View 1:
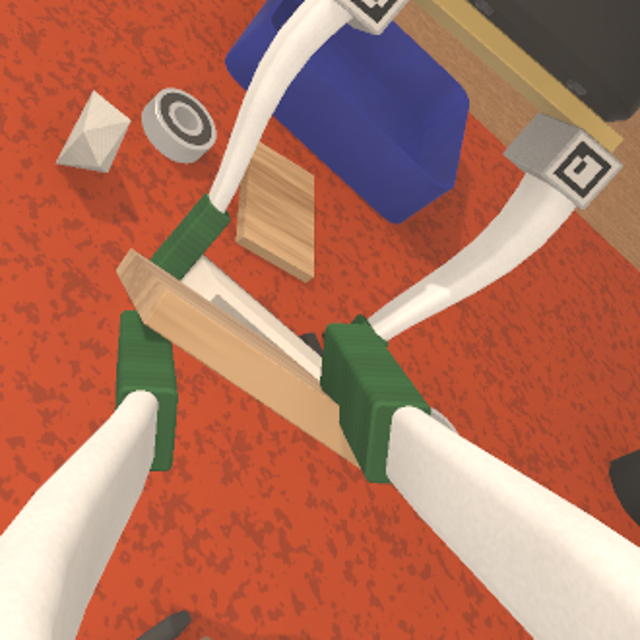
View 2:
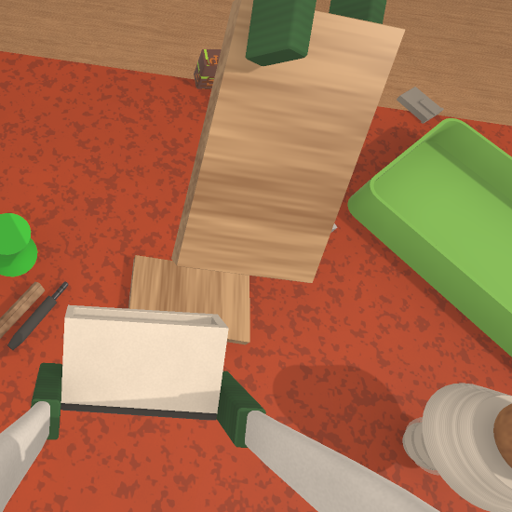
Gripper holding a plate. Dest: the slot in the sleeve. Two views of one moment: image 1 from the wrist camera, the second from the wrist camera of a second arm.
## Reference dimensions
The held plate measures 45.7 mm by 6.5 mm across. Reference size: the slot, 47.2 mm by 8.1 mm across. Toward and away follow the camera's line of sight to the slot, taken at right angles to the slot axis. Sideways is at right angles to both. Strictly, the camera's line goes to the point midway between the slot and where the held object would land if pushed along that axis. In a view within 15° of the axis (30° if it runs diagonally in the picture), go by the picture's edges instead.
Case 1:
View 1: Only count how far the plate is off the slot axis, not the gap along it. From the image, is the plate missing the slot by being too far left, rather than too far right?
Yes
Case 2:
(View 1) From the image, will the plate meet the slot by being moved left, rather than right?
No
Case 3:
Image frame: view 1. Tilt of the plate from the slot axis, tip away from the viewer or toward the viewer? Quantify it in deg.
Away, 8°
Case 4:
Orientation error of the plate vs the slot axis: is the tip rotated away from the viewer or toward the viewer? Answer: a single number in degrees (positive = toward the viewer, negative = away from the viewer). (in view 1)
-8
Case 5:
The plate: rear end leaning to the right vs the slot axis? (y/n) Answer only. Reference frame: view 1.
Yes
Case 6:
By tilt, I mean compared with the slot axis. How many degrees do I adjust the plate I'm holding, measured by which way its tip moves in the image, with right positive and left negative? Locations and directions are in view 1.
5°
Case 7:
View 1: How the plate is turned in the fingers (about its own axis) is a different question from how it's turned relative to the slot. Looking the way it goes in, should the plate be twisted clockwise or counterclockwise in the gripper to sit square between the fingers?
It should be twisted counterclockwise in the gripper.
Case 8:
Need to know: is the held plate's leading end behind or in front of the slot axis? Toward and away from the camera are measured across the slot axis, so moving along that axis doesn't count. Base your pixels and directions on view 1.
In front
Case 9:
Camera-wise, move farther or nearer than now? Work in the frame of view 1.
Farther
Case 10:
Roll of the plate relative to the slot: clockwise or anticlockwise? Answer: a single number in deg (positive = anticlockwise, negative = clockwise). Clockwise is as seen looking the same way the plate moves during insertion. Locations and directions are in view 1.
+7
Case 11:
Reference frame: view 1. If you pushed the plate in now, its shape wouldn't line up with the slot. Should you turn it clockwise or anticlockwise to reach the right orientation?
Turn it clockwise.
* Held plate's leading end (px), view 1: (200, 311)
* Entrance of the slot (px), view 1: (271, 360)
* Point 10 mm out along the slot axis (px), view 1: (280, 375)
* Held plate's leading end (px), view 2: (241, 271)
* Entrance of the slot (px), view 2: (144, 315)
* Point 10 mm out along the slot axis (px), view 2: (146, 287)
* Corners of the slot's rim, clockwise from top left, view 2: (74, 307), (211, 316), (218, 324), (73, 315)
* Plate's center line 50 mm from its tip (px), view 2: (290, 108)
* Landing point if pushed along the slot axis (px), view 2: (234, 321)
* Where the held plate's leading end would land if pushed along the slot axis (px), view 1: (189, 289)
